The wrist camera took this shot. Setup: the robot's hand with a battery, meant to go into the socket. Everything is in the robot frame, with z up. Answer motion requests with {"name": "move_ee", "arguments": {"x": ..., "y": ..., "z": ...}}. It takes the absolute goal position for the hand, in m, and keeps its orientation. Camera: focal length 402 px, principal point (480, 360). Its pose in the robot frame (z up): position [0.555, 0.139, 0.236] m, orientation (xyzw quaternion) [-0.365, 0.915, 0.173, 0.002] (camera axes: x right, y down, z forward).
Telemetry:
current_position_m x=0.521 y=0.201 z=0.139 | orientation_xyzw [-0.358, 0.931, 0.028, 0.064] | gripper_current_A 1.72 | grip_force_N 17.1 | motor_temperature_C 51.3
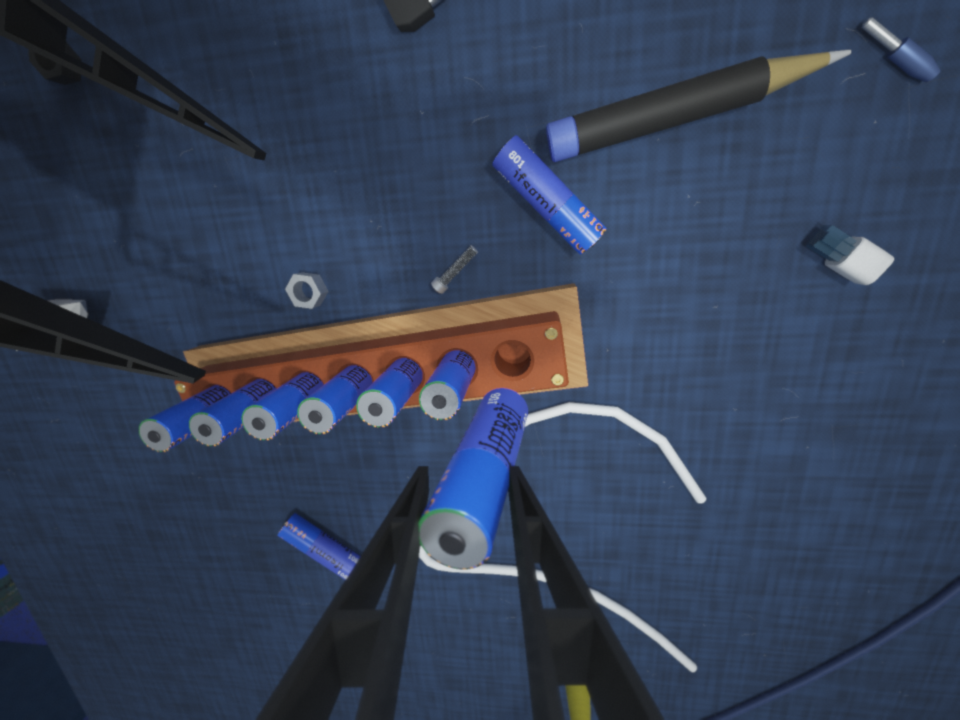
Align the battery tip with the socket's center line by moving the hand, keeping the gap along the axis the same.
{"name": "move_ee", "arguments": {"x": 0.521, "y": 0.201, "z": 0.139}}

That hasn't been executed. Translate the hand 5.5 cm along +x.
{"name": "move_ee", "arguments": {"x": 0.576, "y": 0.201, "z": 0.139}}

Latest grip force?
17.1 N
